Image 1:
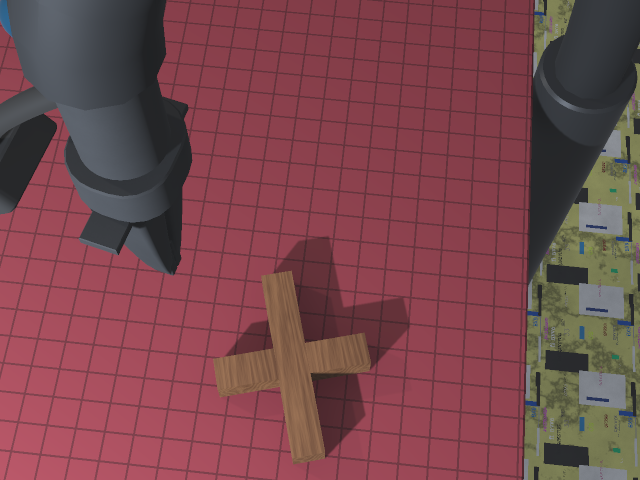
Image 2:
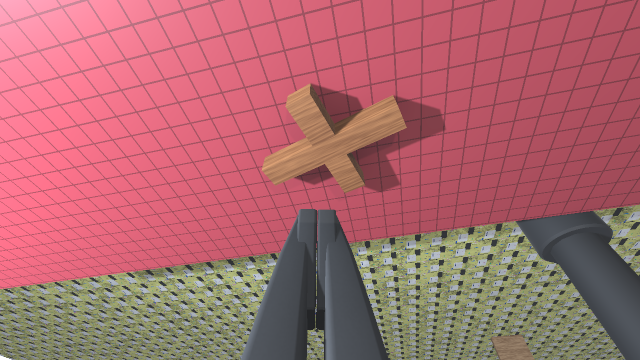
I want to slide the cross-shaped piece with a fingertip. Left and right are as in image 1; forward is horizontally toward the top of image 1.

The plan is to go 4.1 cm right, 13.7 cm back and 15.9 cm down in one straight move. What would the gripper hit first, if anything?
Nothing
